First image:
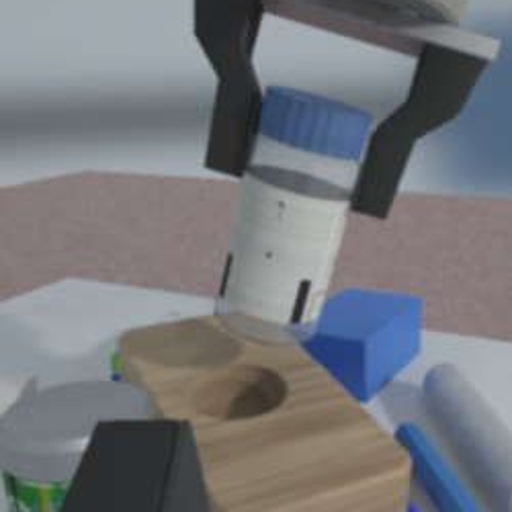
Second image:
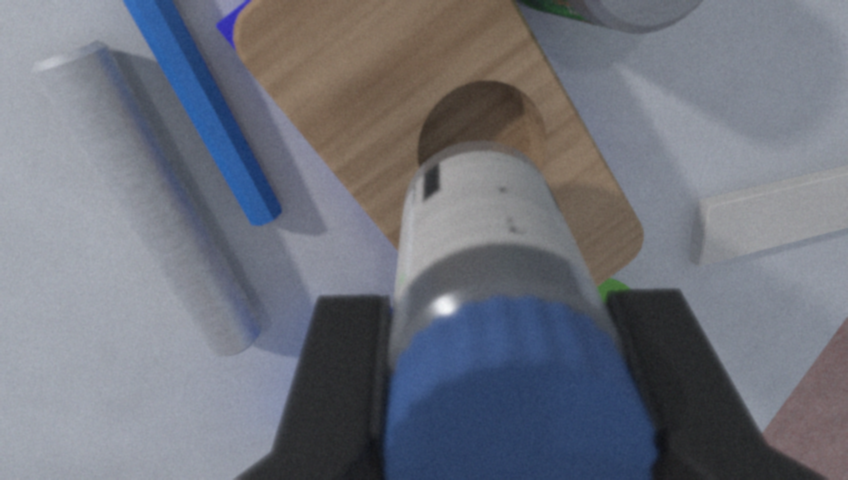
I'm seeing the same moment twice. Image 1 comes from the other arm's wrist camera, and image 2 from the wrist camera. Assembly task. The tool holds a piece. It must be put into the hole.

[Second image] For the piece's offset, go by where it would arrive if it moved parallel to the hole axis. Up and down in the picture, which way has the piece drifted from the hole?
Down

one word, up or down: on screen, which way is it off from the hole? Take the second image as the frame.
down

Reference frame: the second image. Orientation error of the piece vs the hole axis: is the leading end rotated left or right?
Right

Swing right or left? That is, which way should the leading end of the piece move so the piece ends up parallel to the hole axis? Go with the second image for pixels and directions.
Left

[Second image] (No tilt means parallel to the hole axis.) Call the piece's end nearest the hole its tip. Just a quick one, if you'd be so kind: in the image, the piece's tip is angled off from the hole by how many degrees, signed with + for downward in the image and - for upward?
-6°

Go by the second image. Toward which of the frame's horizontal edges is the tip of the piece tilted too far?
Toward the top edge

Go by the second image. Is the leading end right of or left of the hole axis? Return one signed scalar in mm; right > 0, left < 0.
-7
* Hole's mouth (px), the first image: (235, 389)
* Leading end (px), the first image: (262, 325)
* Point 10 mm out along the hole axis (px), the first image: (234, 362)
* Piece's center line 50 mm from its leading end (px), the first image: (302, 170)
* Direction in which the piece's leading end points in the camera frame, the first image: [-0.27, 0.89, 0.37]
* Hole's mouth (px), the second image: (483, 149)
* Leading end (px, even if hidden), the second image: (476, 207)
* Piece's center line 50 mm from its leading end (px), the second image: (500, 352)
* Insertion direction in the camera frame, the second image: [-0.20, -0.36, 0.91]
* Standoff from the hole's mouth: 19 mm
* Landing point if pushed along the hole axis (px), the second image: (454, 183)
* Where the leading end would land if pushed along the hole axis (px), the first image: (262, 378)

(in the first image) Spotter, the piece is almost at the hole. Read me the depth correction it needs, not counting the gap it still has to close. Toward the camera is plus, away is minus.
+7 mm

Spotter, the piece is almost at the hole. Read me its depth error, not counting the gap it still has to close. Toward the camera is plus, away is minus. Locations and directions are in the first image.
-7 mm
